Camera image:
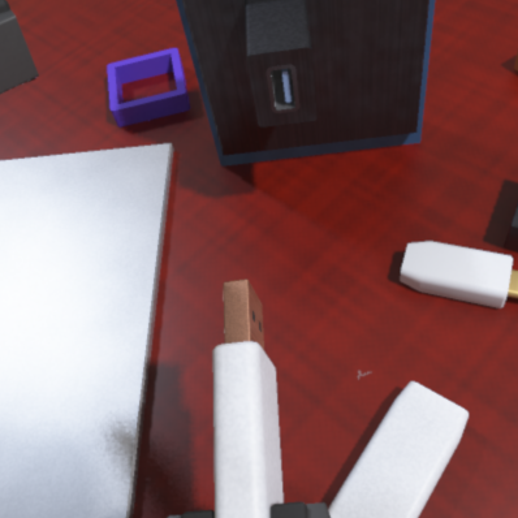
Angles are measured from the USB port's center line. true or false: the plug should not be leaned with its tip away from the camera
false

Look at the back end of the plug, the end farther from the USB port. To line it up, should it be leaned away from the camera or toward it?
Toward it

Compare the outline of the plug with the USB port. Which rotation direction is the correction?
Clockwise

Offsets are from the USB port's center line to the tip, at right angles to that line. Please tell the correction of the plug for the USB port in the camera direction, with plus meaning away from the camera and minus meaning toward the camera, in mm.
+7 mm

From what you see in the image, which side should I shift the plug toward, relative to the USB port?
The right
